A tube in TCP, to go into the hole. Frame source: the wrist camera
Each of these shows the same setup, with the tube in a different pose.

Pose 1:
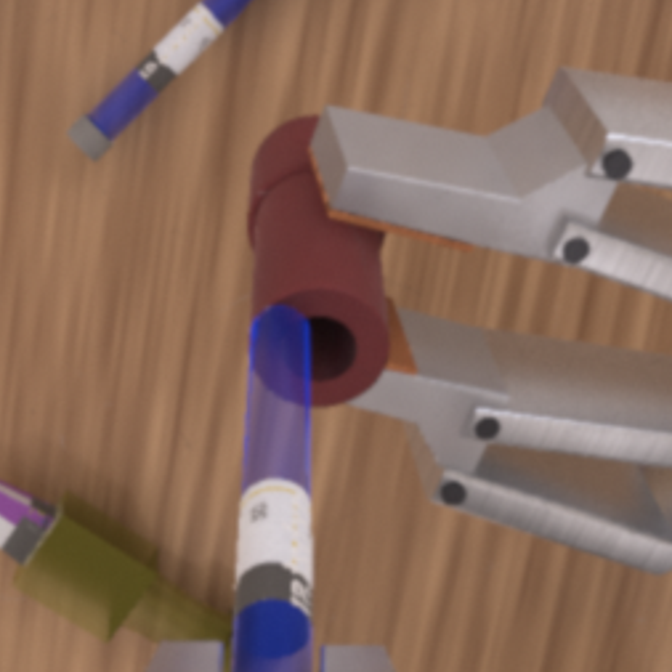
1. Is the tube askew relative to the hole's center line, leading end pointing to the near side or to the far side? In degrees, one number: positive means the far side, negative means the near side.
0

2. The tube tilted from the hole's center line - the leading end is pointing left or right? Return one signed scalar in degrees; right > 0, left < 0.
0

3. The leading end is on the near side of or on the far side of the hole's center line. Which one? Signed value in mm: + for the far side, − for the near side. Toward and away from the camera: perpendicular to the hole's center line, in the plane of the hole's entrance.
-3.6
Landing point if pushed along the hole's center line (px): [280, 328]
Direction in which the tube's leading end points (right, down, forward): [0.01, -0.57, 0.82]
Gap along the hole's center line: 0.2 mm

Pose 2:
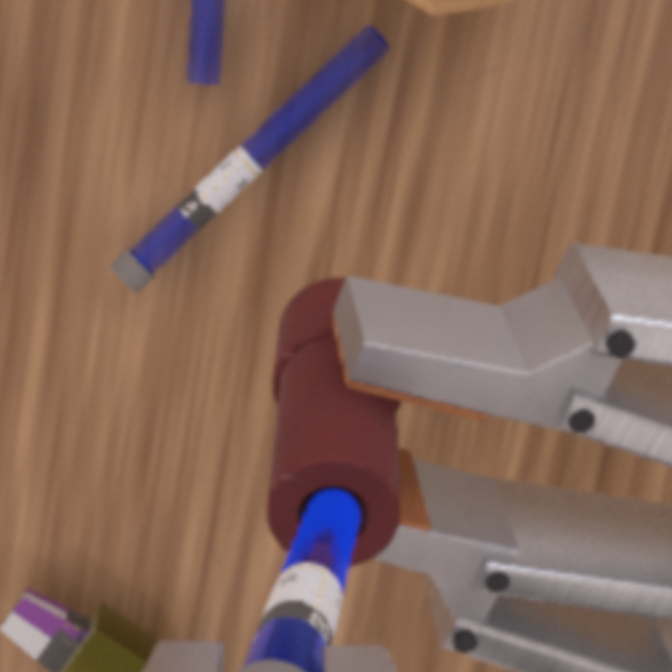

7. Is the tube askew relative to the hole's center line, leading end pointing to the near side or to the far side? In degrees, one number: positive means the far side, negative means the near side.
21

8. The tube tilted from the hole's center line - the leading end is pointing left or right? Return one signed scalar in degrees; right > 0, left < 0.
4

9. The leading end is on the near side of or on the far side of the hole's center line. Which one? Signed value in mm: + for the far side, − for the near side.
-2.1
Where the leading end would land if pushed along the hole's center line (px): [333, 504]
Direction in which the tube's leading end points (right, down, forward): [0.10, -0.19, 0.98]
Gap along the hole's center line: 2.8 mm

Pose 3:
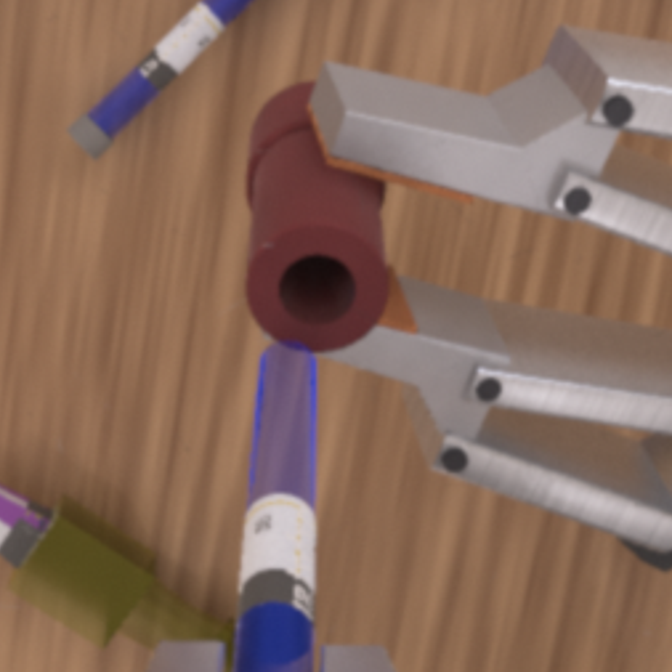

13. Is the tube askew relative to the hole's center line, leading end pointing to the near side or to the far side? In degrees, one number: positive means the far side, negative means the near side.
1

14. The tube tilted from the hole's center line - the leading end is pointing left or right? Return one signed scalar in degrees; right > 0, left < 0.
1

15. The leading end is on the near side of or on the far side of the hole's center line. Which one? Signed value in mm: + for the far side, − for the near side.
11.1
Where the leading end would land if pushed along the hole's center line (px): [288, 358]
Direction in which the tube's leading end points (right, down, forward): [0.02, -0.50, 0.86]
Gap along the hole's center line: 1.9 mm

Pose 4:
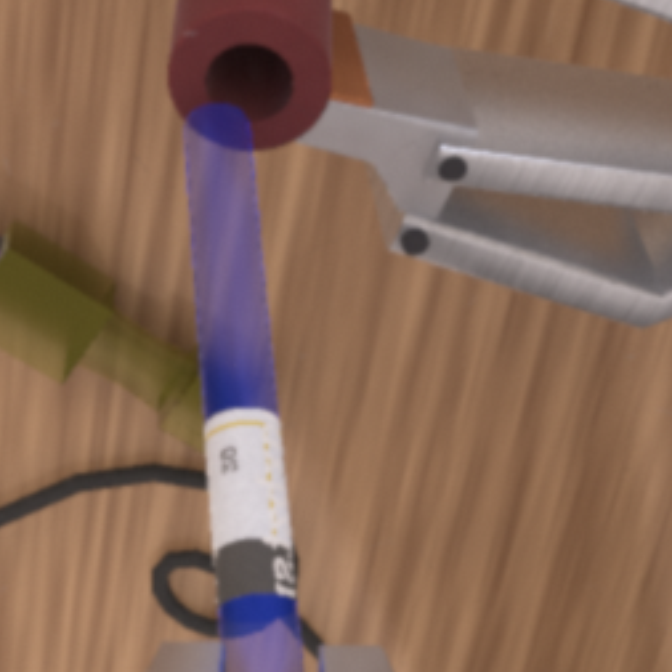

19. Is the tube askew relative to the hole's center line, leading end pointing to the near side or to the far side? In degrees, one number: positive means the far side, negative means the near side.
-16

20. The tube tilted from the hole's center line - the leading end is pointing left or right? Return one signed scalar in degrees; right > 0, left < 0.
-7

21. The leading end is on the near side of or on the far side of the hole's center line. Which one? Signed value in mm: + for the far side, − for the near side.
4.5
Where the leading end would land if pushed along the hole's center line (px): [217, 111]
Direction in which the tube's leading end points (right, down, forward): [-0.09, -0.89, 0.45]
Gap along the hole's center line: 2.6 mm

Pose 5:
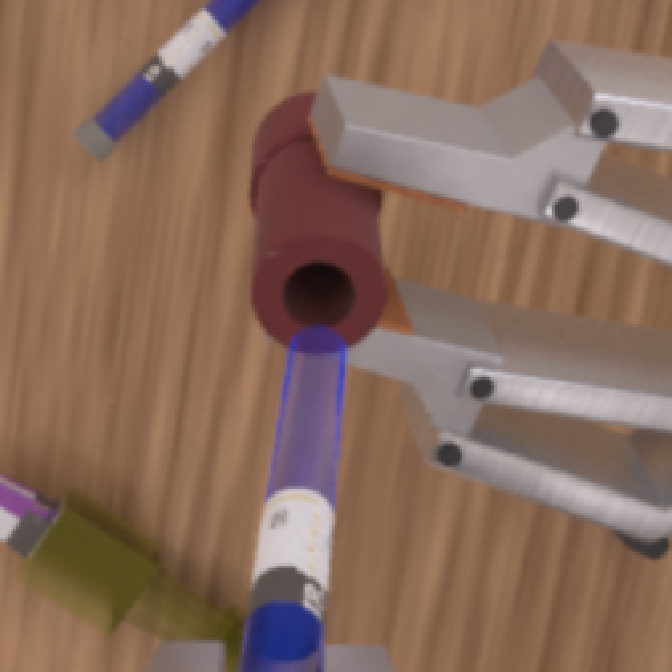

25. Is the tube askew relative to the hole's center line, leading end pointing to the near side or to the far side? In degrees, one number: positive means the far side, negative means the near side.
0

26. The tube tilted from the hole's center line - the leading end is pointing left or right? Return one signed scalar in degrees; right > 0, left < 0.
4

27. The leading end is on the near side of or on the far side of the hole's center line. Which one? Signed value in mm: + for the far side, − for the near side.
2.9
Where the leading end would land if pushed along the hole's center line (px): [317, 312]
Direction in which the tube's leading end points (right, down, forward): [0.07, -0.53, 0.84]
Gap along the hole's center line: 12.0 mm

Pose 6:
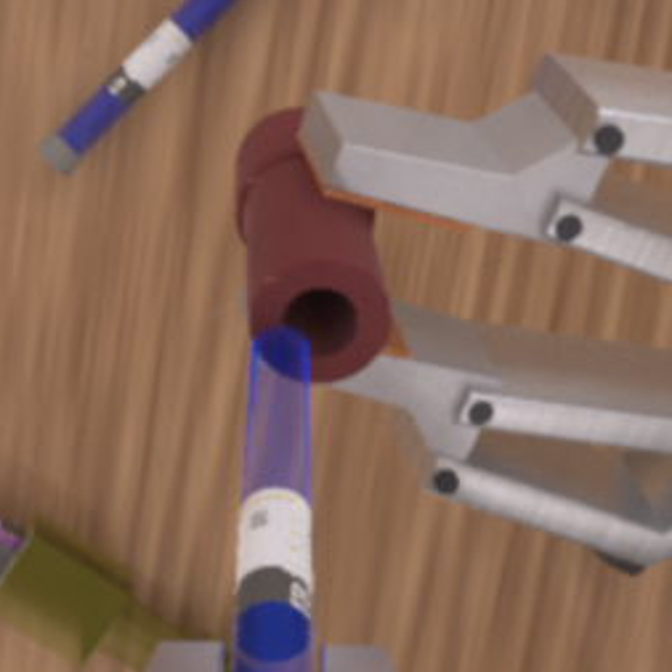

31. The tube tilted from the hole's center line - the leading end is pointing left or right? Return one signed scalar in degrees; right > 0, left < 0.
3

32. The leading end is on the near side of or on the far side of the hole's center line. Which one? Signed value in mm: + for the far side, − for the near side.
3.5
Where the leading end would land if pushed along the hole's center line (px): [279, 348]
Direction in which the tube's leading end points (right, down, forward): [0.01, -0.53, 0.85]
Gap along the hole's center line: 0.3 mm

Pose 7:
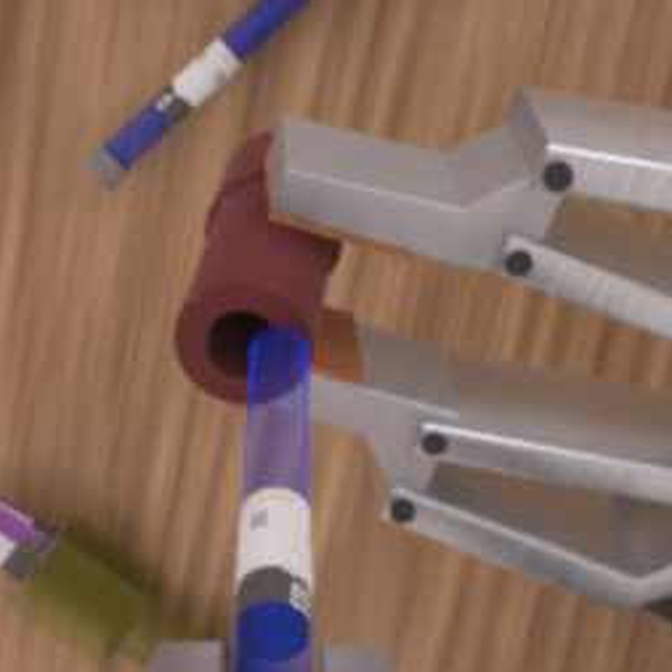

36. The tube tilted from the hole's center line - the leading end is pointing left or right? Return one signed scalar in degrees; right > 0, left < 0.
-5
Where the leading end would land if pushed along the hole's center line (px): [280, 347]
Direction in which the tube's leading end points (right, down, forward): [0.01, -0.53, 0.85]
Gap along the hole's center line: 0.5 mm

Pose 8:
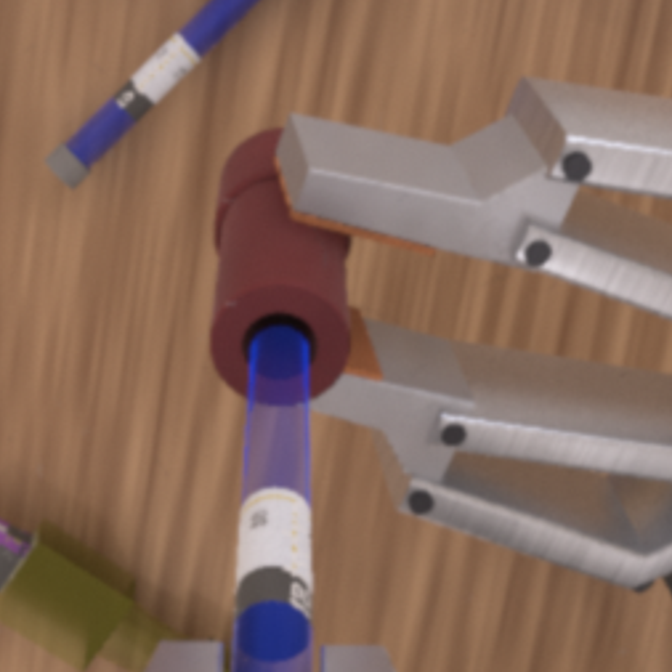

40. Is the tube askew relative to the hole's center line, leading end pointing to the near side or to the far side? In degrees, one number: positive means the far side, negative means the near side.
0

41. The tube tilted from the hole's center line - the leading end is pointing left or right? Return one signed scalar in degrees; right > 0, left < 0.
0

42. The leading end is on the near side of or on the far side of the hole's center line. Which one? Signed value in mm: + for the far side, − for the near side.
0.0
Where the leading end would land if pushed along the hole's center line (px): [279, 346]
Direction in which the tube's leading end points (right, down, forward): [0.01, -0.53, 0.85]
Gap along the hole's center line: 0.8 mm
